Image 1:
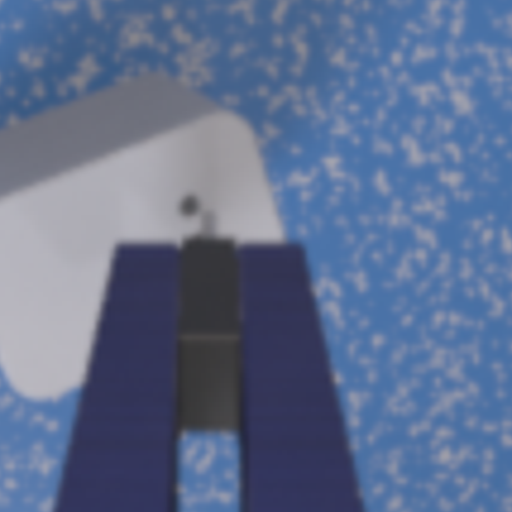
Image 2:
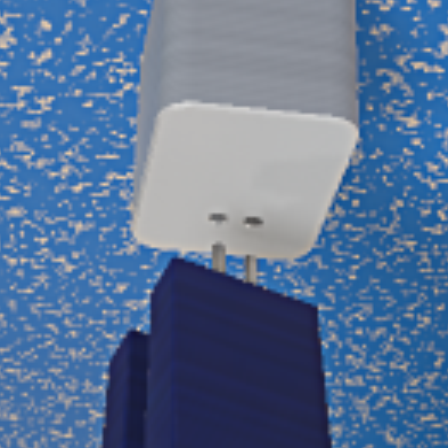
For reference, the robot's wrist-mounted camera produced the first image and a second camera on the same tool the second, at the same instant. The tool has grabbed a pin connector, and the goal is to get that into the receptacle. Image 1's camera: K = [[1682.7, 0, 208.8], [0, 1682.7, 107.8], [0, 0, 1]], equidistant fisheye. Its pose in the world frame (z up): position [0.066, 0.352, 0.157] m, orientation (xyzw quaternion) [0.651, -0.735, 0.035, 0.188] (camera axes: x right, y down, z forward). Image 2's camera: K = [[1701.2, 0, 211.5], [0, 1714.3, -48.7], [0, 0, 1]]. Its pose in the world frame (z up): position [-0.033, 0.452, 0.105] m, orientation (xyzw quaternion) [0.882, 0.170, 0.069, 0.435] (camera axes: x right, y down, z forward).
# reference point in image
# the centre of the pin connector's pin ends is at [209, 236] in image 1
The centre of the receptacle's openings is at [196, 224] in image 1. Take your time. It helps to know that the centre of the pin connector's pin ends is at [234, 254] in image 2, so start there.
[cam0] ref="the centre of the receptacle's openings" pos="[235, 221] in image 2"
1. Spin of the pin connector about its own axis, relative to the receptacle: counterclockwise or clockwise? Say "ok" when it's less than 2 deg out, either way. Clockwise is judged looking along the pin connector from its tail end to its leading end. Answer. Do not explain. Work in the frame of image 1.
clockwise
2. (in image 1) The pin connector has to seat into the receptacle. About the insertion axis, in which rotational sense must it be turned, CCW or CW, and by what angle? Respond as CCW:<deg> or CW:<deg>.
CCW:16
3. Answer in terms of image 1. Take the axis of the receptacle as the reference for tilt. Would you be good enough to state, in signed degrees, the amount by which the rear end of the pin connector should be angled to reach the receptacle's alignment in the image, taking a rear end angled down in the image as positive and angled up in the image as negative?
-7°
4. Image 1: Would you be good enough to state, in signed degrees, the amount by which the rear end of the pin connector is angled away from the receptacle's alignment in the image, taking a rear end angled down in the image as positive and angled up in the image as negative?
+7°
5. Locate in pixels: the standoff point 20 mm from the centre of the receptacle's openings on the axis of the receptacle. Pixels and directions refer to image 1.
[277, 290]
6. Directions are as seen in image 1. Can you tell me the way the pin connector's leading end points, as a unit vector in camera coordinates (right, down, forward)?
[0.00, -0.33, 0.94]
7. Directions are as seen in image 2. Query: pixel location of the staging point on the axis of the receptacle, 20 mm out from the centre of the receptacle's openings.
[232, 412]
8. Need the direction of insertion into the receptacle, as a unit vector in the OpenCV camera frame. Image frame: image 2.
[0.03, -0.79, 0.61]
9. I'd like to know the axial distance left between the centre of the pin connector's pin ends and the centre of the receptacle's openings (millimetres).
3.7 mm
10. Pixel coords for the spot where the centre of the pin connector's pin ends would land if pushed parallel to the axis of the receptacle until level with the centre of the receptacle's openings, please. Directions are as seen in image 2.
[235, 220]
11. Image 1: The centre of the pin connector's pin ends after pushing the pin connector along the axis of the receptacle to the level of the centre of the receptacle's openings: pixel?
[195, 225]
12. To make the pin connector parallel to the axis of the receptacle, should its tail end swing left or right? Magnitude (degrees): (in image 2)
left, 1 deg
